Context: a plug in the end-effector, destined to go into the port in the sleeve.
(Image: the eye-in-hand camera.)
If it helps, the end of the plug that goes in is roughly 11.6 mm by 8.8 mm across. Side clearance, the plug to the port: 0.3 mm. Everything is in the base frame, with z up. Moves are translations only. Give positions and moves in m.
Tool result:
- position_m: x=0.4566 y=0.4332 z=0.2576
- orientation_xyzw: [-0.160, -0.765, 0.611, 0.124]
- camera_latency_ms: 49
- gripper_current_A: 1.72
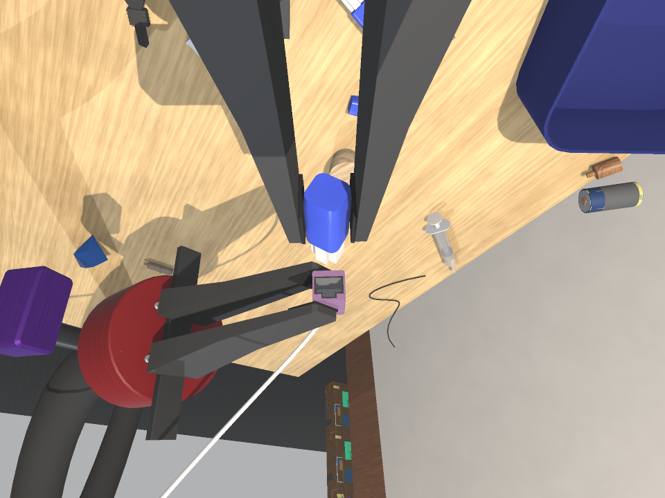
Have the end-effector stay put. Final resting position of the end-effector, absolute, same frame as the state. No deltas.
x=0.4566 y=0.4332 z=0.2576
